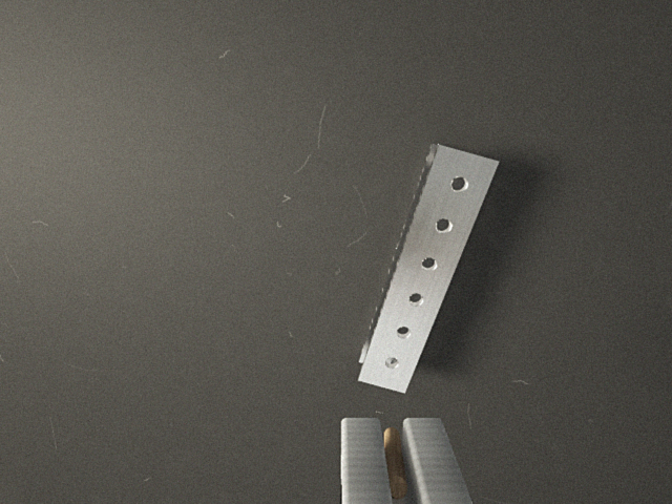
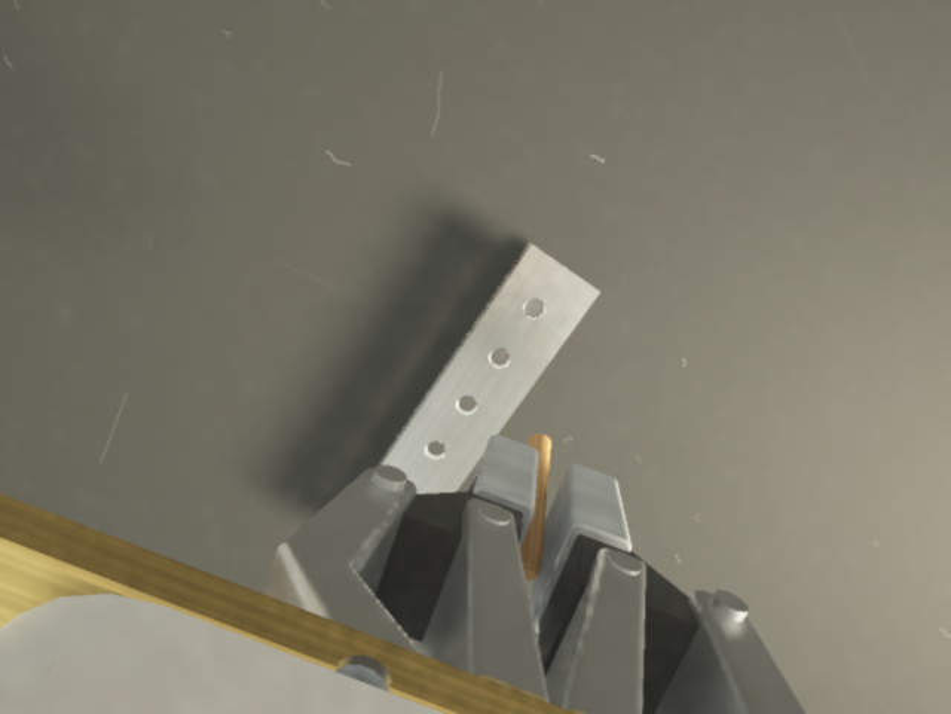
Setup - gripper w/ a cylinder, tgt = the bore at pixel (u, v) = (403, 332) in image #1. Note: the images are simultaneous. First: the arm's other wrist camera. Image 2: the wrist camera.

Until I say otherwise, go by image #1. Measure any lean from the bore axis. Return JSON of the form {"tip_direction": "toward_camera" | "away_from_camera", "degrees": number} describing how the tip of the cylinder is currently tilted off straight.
{"tip_direction": "away_from_camera", "degrees": 27}
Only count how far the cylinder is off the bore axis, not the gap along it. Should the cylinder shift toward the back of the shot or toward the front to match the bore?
Toward the back
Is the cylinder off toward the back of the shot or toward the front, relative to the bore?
Toward the front
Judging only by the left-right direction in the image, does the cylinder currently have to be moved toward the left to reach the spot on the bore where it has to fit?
No
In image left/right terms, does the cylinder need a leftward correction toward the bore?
No
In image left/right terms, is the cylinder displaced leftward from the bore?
Yes
